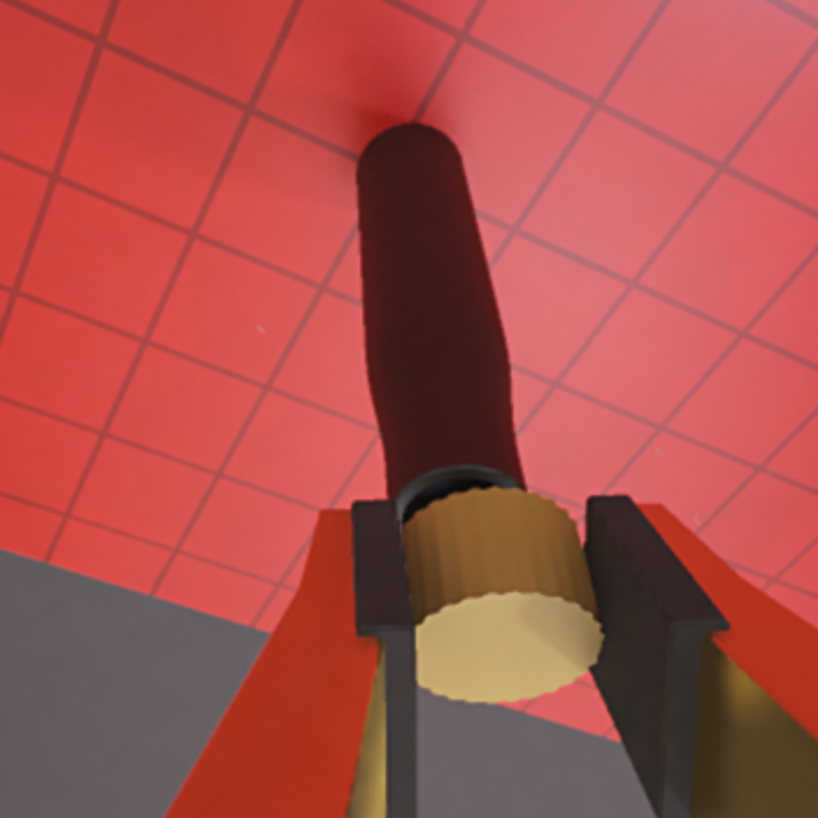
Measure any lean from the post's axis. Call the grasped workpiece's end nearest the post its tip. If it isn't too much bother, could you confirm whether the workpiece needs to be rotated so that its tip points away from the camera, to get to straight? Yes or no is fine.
Yes
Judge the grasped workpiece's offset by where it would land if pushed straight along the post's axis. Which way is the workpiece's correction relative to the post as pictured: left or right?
Left
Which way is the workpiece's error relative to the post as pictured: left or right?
Right
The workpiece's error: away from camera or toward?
Toward the camera.
